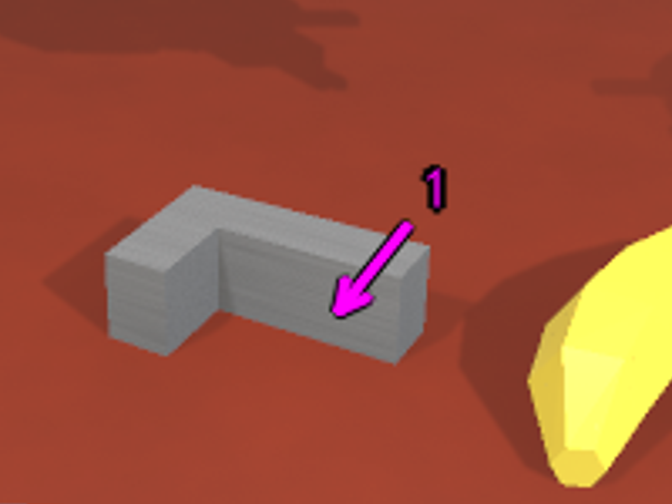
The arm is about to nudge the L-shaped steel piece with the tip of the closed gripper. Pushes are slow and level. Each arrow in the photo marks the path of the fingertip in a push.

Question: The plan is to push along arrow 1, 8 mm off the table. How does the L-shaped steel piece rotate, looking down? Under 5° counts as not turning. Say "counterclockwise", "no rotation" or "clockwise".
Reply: clockwise
